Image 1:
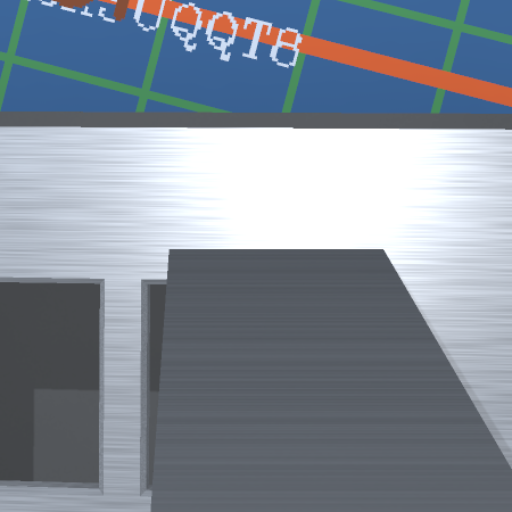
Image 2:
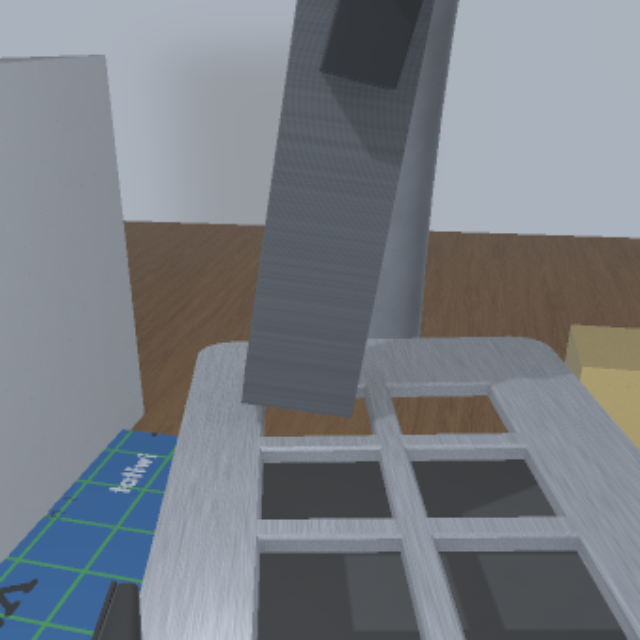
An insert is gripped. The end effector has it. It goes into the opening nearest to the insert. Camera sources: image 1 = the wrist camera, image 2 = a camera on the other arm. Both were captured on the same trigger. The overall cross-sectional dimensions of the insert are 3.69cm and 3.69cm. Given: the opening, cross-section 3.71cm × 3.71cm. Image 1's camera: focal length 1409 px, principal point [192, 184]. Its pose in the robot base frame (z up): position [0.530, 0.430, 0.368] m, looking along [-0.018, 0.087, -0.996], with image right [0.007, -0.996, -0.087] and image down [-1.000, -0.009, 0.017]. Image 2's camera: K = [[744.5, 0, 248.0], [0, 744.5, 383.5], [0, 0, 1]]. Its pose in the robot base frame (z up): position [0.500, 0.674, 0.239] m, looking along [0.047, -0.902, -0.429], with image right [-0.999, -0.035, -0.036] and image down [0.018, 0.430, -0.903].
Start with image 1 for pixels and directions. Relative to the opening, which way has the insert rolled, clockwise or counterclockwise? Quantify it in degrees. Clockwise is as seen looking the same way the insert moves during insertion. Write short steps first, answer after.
Across its tip, its midline runs from [169, 351] to [380, 351]
Matched to the opening, that would run from [169, 351] to [380, 351]
So it's rolled about 0°
Answer: 0 deg

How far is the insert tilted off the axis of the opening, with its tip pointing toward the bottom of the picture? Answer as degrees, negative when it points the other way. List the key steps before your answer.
Tip at [275, 351]
50 mm back along its center line: [295, 459]
If it were straight, that would be at [264, 400]
The difference has a component of 59.5 px toward the bottom of the picture
At about 7.16 px/mm, that's 59.5 / 7.16 = 8.3 mm
Its back end leans asin(8.3 / 50) = 10° that way, so its tip points toward the top of the picture
Answer: -10

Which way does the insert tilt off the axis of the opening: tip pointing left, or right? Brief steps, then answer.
Tip at [275, 351]
50 mm back along its center line: [295, 459]
If it were straight, that would be at [264, 400]
The difference has a component of 30.9 px right
At about 7.19 px/mm, that's 30.9 / 7.19 = 4.3 mm
Its back end leans asin(4.3 / 50) = 5° that way, so its tip points left
Answer: left

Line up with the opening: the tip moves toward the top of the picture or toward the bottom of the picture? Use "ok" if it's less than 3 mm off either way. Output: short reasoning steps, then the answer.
Tip at [275, 351], opening at [249, 390]
Gap along the axis ≈ 4.8 mm
Pushed straight in, it lands at [275, 348]
Its miss has a component of 42.5 px toward the top of the picture
Scale that way ≈ 5.61 px/mm
Offset = 42.5 / 5.61 = 7.6 mm
Answer: down
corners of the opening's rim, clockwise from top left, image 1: [146, 284], [355, 288], [353, 497], [145, 491]
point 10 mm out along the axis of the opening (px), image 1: [246, 400]
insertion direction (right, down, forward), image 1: [0.09, -0.02, 1.00]
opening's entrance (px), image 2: [316, 408]
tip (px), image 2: [294, 390]
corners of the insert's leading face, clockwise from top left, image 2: [245, 366], [341, 379], [351, 418], [241, 403]
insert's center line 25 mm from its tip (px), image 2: [306, 323]
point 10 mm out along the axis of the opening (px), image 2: [317, 382]
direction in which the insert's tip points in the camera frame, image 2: [-0.13, 0.93, 0.35]
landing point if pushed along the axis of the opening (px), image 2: [294, 402]

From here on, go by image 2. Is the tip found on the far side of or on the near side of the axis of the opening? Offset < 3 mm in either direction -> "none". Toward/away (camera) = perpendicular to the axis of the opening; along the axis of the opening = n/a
far side
